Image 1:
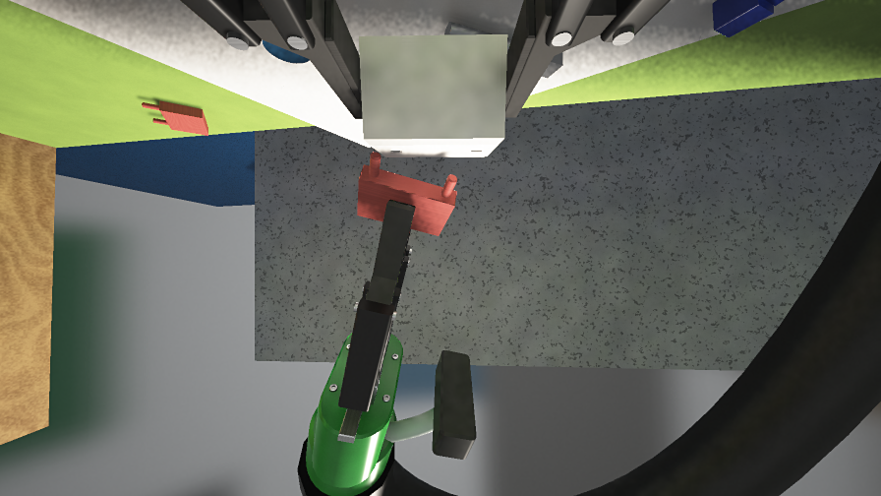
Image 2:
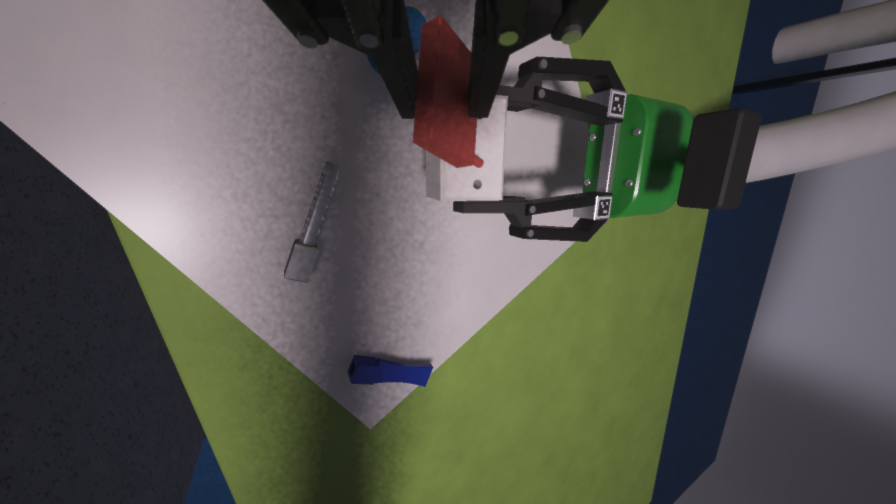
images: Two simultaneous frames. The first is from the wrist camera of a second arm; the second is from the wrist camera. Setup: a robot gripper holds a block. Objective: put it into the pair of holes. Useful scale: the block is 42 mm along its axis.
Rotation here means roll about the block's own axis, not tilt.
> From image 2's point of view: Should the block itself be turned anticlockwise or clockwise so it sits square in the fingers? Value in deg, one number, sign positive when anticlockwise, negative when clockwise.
5

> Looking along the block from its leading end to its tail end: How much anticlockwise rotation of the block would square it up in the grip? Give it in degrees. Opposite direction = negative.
-5

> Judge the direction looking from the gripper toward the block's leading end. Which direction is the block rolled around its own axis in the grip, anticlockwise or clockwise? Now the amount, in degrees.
clockwise, 5°

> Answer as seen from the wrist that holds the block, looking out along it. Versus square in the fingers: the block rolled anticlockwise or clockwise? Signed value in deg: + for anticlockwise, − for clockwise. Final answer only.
-5

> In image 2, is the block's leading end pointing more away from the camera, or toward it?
away
